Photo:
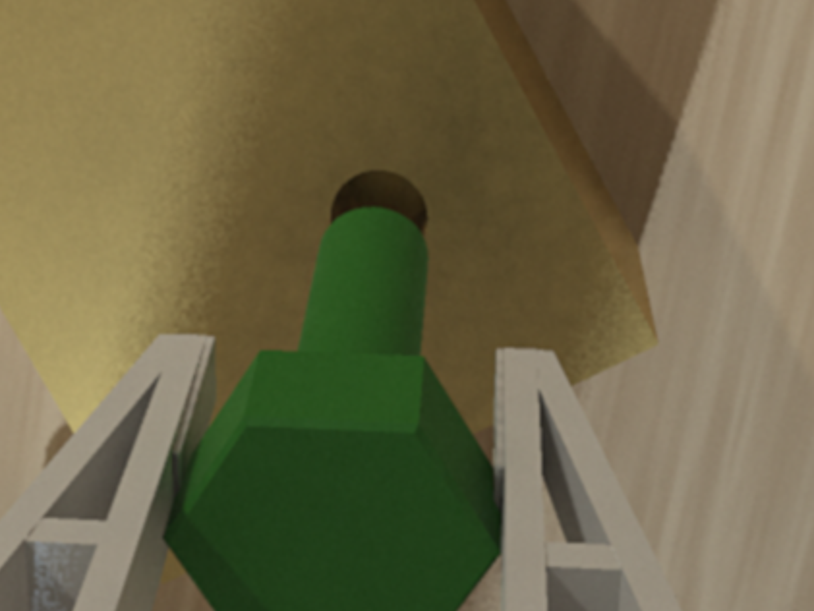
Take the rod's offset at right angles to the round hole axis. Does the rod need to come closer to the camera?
No.
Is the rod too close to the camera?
Yes.
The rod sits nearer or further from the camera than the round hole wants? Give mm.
Nearer, 3.8 mm.
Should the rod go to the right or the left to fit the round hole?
It should go to the left.
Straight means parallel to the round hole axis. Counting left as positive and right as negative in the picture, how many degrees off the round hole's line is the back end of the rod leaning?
-4°
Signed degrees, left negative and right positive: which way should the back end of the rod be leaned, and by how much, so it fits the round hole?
-4°
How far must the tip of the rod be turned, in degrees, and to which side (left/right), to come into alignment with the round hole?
4 degrees, right
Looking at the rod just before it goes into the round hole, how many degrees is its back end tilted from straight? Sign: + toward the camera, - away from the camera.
-10°
